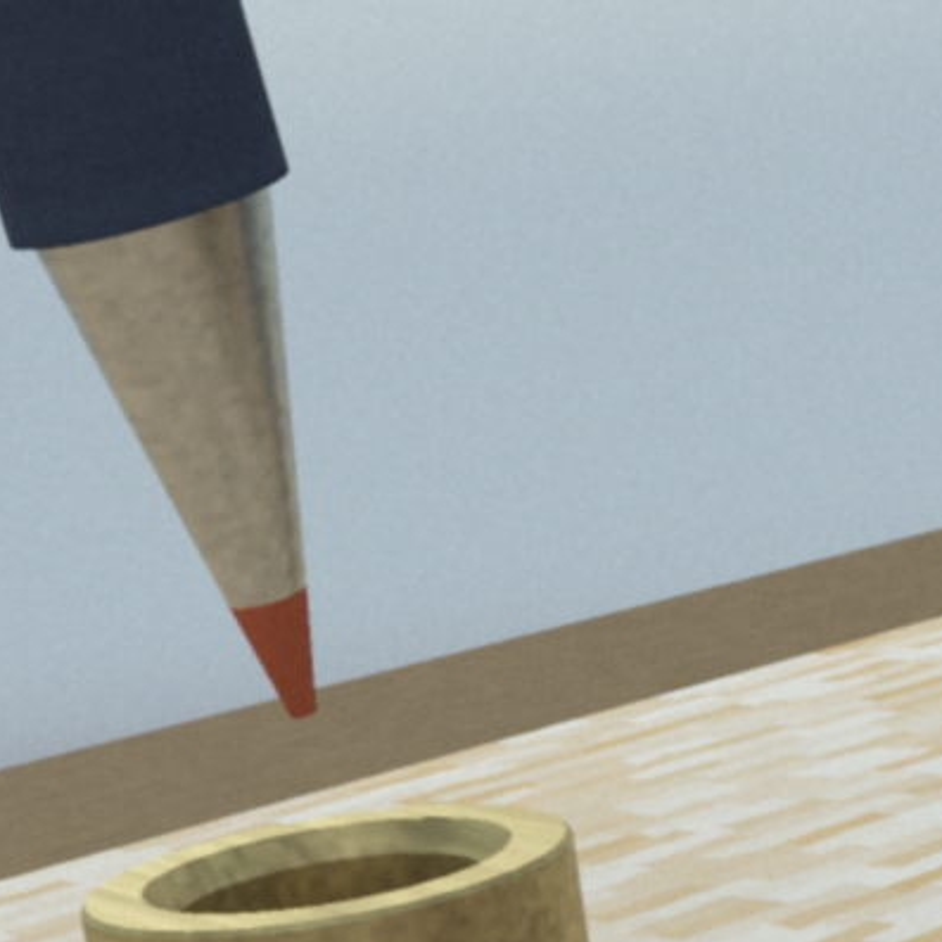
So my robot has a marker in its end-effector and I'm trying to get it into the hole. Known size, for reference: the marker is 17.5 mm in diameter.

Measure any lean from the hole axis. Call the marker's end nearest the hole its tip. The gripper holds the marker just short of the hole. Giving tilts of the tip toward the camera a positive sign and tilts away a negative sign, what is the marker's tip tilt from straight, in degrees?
-8°

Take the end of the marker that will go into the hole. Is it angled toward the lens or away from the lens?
Away from the lens

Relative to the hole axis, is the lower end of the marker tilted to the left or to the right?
Right

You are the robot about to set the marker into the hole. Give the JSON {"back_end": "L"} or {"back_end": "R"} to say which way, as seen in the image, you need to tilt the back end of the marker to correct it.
{"back_end": "R"}

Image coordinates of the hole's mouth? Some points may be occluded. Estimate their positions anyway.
(327, 863)

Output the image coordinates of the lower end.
(303, 713)

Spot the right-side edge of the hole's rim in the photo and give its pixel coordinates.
(481, 837)

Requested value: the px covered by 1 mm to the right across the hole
15.6

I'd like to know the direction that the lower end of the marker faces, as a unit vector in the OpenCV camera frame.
[0.23, 0.90, 0.37]

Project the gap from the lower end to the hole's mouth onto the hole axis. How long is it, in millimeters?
9.6 mm

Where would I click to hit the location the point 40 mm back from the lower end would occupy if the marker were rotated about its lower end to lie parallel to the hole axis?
(197, 81)

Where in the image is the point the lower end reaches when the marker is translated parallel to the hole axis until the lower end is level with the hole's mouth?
(327, 857)
